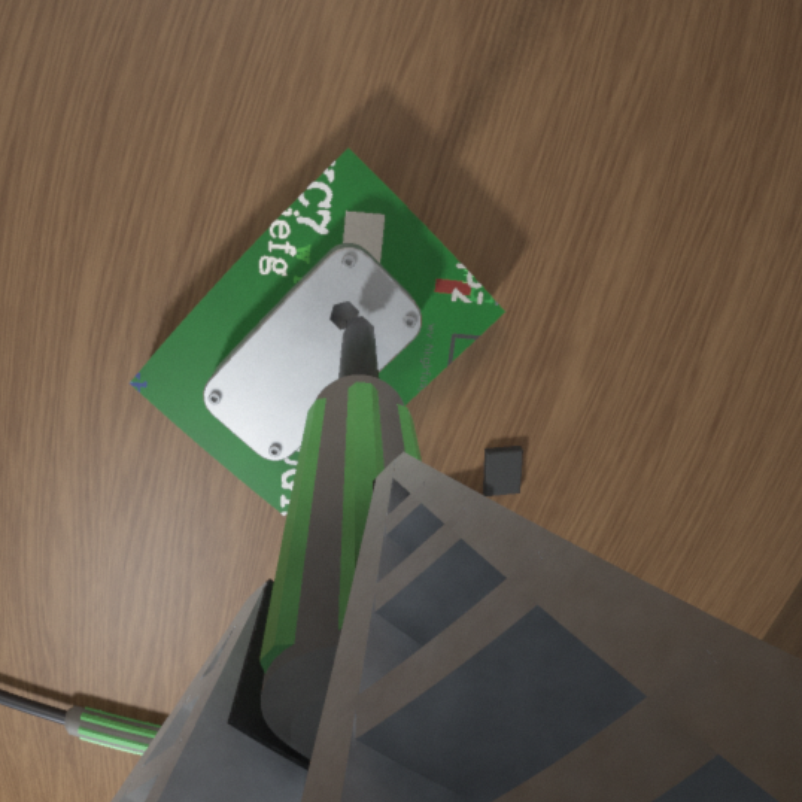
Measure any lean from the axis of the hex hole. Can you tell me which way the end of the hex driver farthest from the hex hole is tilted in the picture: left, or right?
Left
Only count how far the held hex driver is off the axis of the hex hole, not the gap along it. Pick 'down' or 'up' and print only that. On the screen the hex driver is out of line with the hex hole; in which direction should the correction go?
up
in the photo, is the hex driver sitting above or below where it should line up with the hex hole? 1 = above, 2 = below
2
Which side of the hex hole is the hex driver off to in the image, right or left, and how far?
Right, 4 mm
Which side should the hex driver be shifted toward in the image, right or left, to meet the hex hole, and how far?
Left, 4 mm
